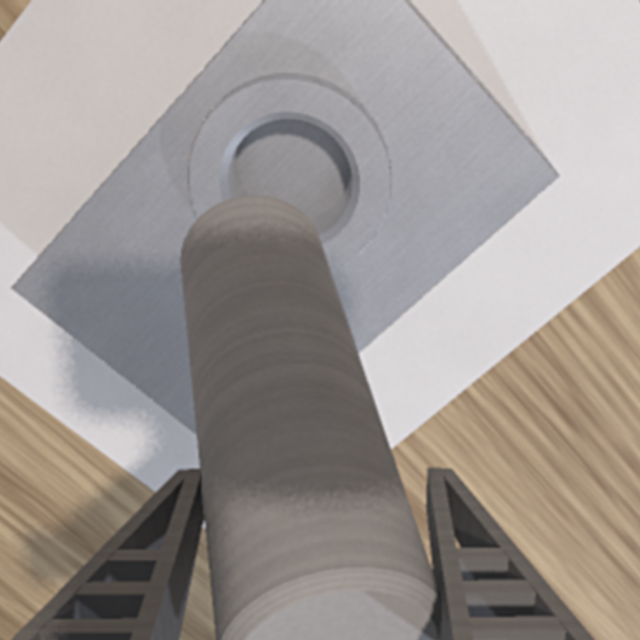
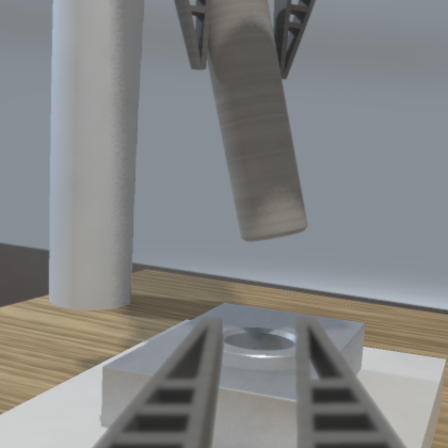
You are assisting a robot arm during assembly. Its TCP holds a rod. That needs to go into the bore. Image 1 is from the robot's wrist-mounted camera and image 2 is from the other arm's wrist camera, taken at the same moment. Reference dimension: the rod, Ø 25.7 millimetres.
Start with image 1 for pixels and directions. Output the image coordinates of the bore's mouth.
[289, 184]

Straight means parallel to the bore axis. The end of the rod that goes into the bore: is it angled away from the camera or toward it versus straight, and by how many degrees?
Toward the camera, 7°

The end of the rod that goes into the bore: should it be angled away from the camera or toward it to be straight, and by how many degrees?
Away from the camera, 7°

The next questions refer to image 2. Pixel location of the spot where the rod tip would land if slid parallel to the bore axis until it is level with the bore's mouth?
[268, 336]

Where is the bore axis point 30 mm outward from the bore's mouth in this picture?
[265, 261]

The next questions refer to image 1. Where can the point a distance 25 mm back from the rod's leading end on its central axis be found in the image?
[268, 333]

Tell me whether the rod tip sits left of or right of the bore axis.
left

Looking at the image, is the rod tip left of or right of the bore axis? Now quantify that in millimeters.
4.0 mm left

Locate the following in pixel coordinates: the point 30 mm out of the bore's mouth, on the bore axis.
[280, 228]

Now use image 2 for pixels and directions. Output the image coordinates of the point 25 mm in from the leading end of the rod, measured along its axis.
[263, 170]

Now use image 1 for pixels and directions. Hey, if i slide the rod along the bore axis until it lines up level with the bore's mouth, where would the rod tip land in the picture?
[268, 194]

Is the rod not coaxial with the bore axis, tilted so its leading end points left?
yes

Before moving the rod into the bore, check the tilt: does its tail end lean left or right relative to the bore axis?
right

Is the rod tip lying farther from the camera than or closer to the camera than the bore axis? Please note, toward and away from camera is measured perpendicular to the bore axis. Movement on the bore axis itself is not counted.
farther

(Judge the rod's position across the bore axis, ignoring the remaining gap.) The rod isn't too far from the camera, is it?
Yes, it is.

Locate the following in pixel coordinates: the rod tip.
[251, 256]

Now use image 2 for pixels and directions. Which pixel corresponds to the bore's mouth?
[259, 338]

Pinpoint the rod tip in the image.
[275, 235]
